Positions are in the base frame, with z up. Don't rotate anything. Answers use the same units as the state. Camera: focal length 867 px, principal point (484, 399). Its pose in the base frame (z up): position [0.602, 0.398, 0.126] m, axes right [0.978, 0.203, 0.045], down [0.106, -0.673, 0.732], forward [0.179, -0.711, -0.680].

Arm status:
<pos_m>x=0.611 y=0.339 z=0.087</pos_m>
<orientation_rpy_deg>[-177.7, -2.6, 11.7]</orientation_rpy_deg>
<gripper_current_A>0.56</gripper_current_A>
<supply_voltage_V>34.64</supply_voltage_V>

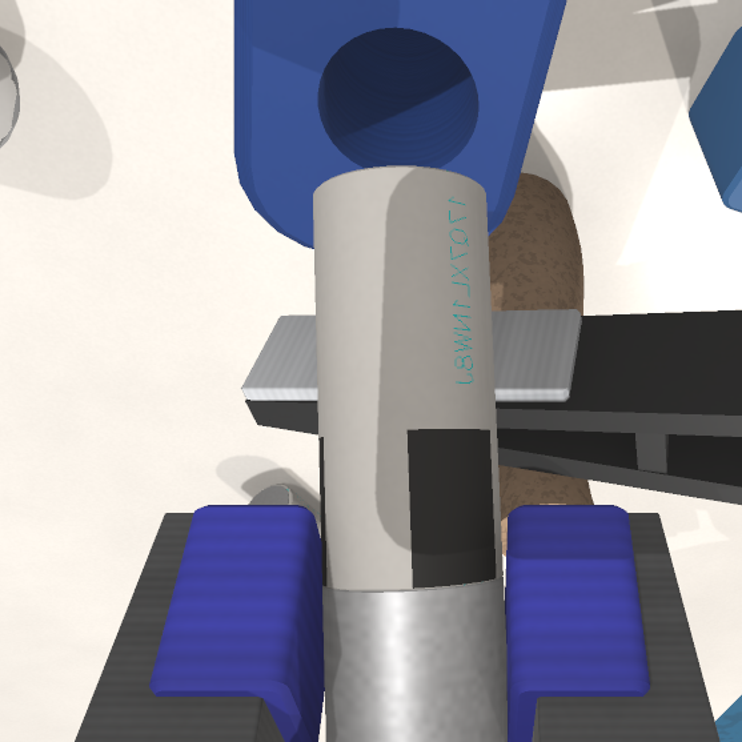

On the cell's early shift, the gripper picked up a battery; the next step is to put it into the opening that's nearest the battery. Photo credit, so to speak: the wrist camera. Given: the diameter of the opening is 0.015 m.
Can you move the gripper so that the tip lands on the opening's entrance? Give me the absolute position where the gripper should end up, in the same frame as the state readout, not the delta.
x=0.611 y=0.339 z=0.074
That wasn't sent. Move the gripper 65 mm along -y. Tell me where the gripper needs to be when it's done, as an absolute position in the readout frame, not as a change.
x=0.611 y=0.274 z=0.087
